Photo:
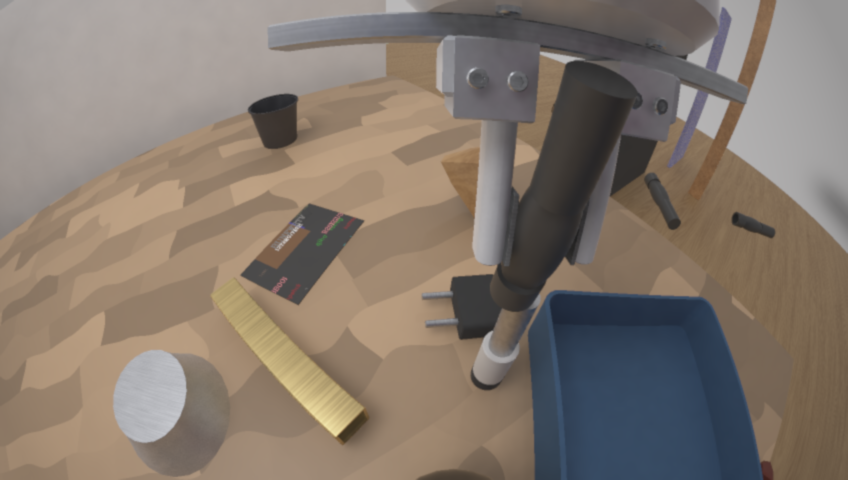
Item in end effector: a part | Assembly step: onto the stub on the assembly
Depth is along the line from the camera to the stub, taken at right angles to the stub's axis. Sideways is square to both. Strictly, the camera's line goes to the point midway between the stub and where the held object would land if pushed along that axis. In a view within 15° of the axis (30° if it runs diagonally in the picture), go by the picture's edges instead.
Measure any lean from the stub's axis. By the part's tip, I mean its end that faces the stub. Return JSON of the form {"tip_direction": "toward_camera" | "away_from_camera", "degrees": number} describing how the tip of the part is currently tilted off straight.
{"tip_direction": "away_from_camera", "degrees": 8.5}
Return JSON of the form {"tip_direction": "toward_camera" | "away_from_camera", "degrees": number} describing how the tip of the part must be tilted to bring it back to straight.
{"tip_direction": "toward_camera", "degrees": 8.5}
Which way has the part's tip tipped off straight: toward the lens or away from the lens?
Away from the lens, by 8.5°.
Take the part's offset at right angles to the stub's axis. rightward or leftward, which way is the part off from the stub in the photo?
leftward
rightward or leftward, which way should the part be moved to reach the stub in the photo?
rightward
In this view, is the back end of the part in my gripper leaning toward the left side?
No
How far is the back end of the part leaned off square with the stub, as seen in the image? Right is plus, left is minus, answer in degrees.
3.1°
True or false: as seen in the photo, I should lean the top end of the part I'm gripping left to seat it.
True
